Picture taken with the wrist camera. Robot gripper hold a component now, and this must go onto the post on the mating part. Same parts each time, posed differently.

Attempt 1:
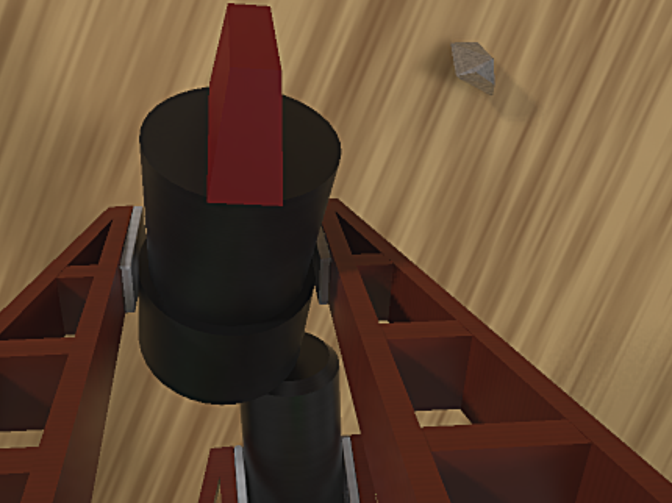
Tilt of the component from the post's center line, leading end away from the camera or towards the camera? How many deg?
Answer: 19.4° away

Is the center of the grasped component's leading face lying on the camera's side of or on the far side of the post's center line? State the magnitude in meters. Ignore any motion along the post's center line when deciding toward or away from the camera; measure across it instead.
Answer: 0.0006 m to the far side
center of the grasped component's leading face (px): (220, 331)

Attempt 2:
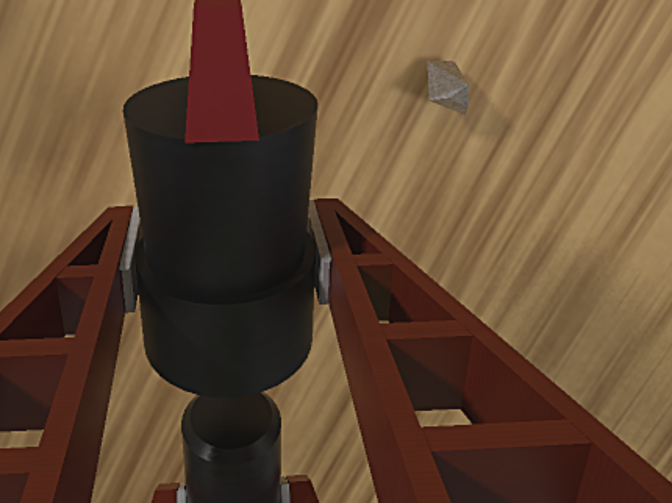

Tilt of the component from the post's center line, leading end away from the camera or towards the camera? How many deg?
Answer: 0.0°

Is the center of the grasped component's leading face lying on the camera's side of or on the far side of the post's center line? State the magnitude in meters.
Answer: 0.0000 m
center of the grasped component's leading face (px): (228, 333)

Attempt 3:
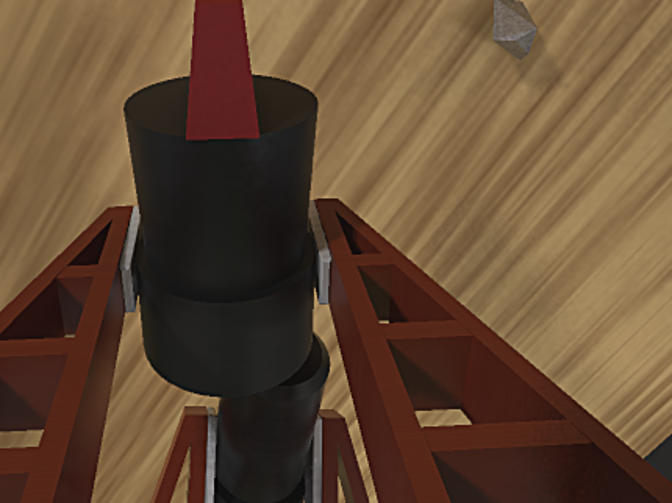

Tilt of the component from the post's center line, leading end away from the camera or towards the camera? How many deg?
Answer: 7.2° towards
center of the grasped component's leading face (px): (228, 333)

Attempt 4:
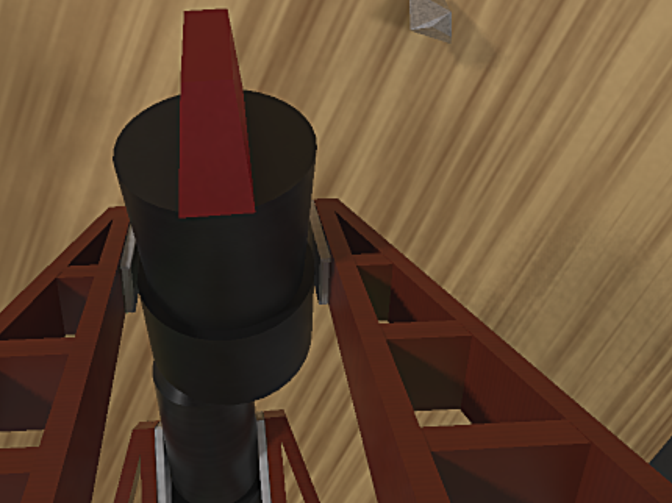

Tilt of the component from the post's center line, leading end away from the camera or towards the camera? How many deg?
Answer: 7.6° away
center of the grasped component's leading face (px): (231, 329)
